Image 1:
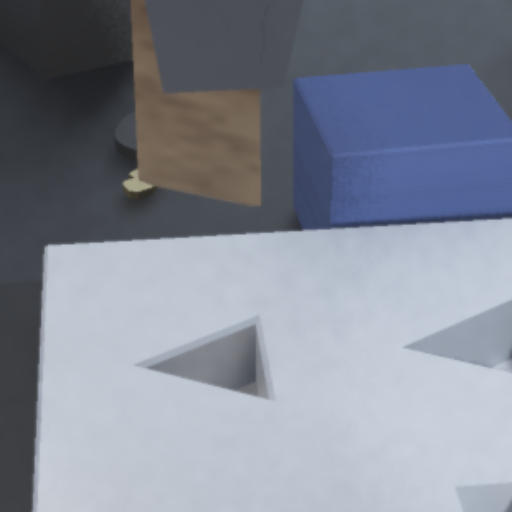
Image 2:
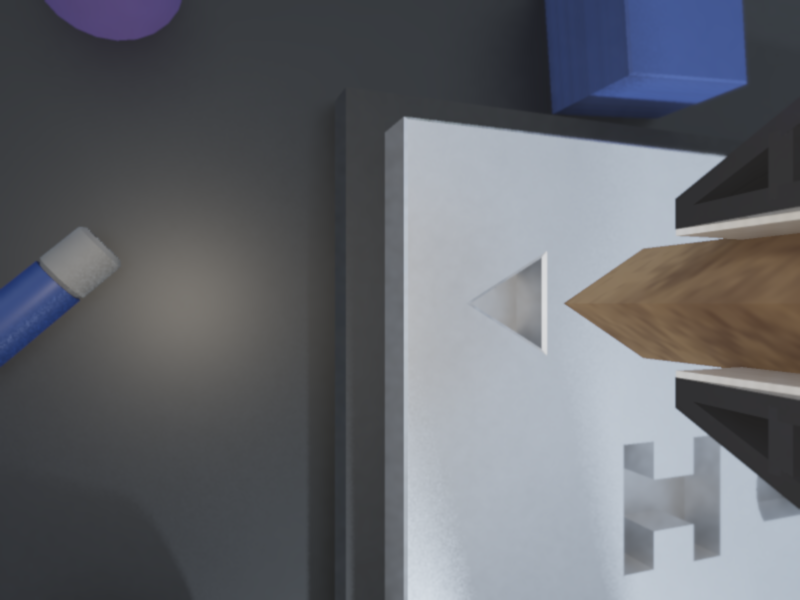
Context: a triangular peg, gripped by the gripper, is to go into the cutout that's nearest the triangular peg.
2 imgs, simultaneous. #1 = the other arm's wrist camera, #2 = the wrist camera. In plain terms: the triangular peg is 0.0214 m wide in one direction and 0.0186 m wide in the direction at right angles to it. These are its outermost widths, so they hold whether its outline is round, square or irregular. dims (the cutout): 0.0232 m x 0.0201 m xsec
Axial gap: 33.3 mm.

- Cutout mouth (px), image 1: (222, 359)
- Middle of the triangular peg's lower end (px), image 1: (216, 182)
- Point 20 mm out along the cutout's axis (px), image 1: (220, 255)
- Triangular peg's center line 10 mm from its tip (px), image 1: (214, 126)
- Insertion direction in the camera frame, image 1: [0.00, 0.93, 0.37]
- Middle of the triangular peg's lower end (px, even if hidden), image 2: (613, 303)
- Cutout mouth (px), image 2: (520, 303)
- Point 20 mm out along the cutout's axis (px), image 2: (571, 303)
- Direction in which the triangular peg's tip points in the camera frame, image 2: [-0.35, 0.00, 0.94]
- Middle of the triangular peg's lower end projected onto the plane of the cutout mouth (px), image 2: (519, 303)
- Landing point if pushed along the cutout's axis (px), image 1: (219, 359)

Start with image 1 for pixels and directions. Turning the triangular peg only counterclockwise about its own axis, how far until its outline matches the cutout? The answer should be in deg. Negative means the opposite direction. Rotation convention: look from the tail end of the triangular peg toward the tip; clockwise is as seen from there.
0.0

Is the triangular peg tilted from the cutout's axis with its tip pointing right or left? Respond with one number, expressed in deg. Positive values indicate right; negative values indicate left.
0.1

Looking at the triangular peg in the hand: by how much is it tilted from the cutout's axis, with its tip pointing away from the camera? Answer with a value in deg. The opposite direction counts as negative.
0.0

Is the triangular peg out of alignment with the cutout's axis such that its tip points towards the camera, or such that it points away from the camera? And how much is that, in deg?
0.0°
